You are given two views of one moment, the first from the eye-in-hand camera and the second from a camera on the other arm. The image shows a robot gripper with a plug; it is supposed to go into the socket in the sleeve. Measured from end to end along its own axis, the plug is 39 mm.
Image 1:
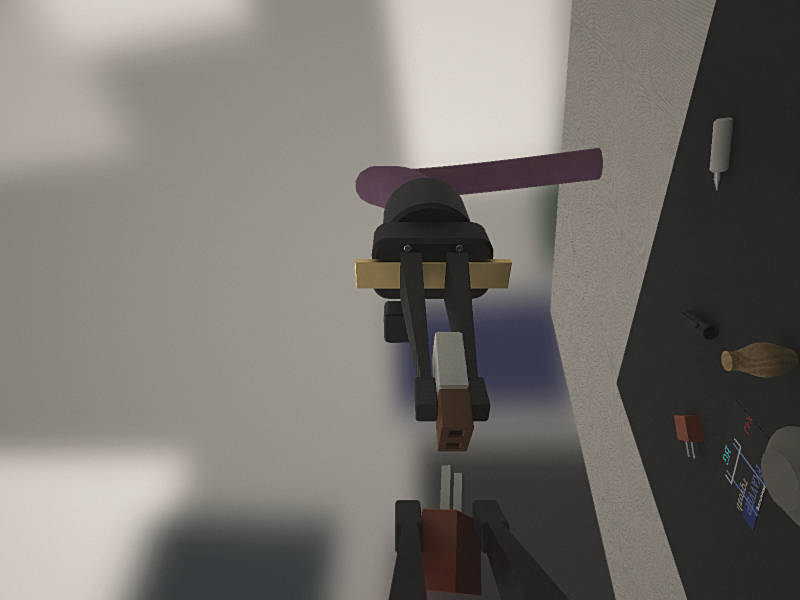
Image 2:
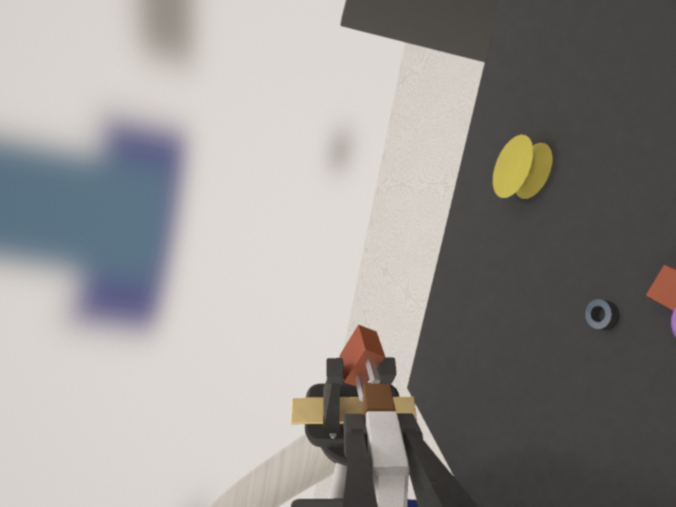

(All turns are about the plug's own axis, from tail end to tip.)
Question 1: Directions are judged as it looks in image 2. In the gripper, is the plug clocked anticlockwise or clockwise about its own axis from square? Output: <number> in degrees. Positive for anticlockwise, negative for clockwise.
-28

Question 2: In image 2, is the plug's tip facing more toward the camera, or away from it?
toward
